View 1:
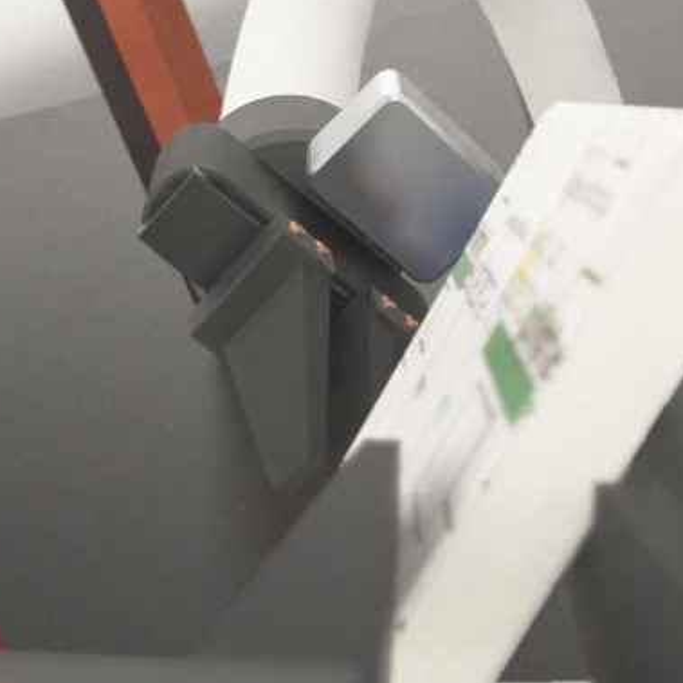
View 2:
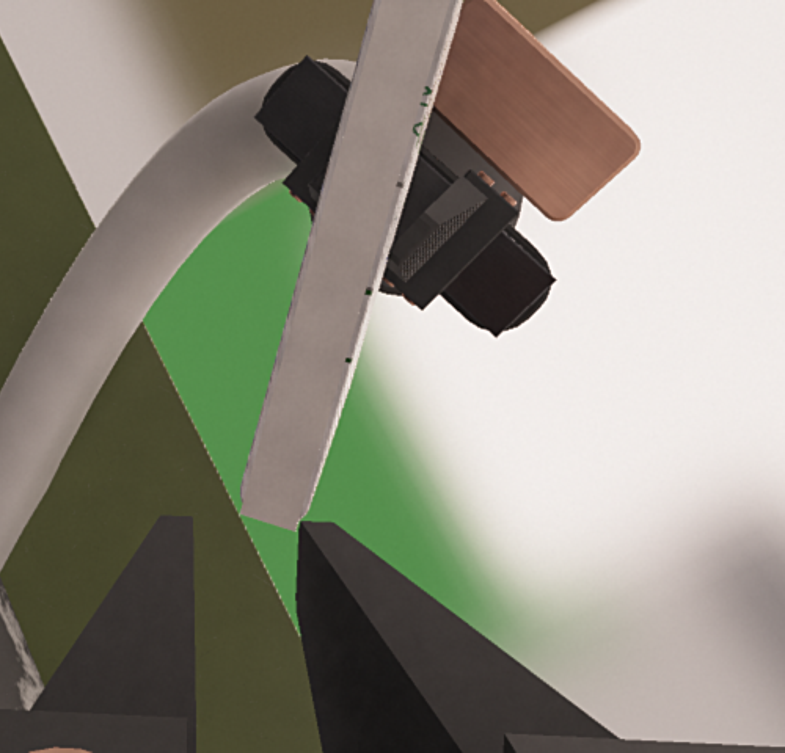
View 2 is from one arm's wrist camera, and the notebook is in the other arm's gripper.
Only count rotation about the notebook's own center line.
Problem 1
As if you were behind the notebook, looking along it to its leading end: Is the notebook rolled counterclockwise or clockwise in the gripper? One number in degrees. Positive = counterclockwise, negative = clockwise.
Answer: -27.6

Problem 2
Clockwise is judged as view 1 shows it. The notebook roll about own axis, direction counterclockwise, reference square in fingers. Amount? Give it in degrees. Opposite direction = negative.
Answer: -27.6

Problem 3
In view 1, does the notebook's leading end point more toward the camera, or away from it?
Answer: Away

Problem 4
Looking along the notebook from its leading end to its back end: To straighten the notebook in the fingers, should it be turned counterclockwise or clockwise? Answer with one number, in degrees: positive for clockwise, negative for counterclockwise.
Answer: 27.6
